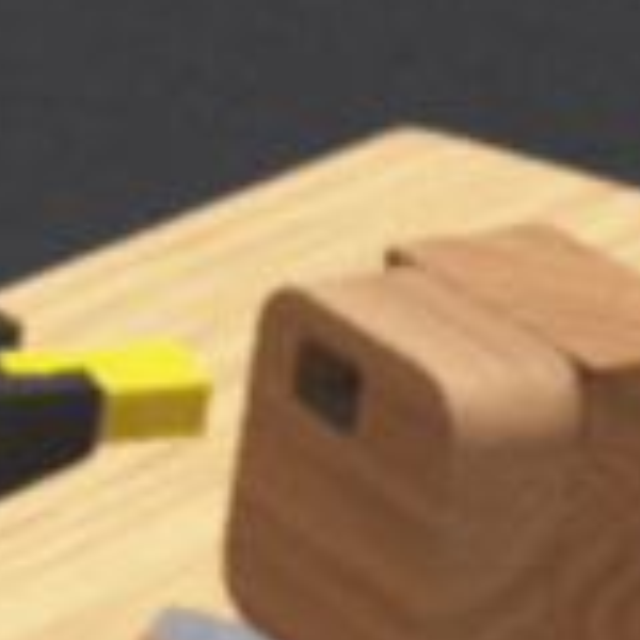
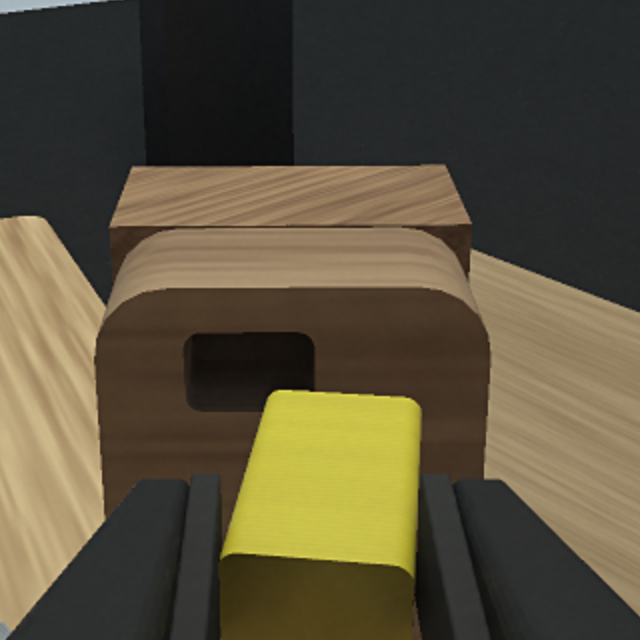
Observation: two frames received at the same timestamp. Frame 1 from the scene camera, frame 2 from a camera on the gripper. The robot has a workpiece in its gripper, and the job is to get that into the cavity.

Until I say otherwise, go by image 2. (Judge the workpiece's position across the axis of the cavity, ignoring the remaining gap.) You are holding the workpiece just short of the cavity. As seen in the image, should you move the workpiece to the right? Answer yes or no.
No

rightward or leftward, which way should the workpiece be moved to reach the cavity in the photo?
leftward

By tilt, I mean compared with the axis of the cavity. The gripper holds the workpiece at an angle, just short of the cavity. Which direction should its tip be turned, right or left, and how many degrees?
Left, 8 degrees

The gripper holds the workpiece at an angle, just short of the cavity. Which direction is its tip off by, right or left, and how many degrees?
Right, 8 degrees

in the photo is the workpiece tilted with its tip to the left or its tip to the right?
right

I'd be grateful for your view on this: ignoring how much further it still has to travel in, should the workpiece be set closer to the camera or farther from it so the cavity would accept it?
farther

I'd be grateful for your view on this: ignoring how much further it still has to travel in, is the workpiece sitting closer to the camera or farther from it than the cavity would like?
closer

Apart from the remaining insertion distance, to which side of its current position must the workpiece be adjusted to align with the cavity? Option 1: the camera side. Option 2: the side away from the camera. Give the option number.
2
